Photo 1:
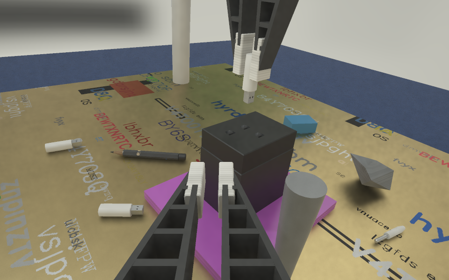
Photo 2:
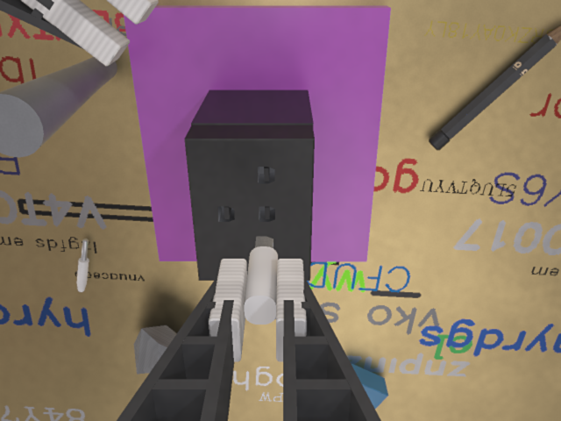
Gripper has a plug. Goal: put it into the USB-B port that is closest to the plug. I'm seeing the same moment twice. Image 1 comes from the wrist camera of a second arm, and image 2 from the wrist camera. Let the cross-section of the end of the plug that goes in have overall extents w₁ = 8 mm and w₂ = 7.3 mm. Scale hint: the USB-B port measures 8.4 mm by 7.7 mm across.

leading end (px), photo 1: (247, 101)
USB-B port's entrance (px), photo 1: (244, 127)
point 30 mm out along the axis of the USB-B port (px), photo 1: (248, 99)
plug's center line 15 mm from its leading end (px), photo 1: (249, 86)
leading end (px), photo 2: (265, 244)
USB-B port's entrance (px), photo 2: (267, 214)
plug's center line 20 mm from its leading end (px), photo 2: (263, 270)
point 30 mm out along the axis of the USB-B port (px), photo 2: (264, 247)
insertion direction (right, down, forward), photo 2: [0.00, -0.48, 0.88]
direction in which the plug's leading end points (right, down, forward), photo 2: [0.00, -0.48, 0.88]
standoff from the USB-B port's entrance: 27 mm
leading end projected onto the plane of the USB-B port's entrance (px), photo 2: (267, 214)
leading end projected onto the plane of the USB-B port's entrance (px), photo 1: (244, 127)
